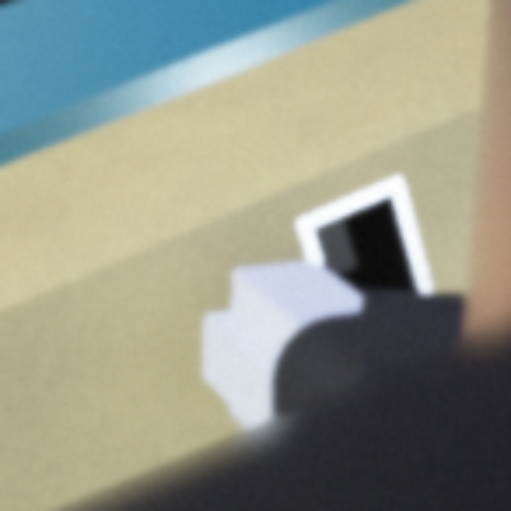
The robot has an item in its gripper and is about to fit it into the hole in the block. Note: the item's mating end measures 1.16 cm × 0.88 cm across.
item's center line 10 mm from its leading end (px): (324, 384)
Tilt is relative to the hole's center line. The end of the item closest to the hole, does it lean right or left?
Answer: It leans left.
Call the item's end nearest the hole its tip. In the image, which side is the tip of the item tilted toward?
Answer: Left
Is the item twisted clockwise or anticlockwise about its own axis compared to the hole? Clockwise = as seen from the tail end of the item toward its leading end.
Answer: clockwise
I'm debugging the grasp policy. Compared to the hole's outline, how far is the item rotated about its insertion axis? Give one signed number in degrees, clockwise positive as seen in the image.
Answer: 19°
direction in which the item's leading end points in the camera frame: [-0.42, -0.34, 0.84]
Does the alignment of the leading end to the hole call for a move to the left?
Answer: no
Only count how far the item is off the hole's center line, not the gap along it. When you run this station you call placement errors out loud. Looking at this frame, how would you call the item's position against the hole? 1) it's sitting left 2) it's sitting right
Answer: 1
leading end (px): (270, 335)
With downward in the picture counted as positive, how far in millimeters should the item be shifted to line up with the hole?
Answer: -3 mm
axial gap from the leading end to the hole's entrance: 3 mm
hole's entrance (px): (372, 276)
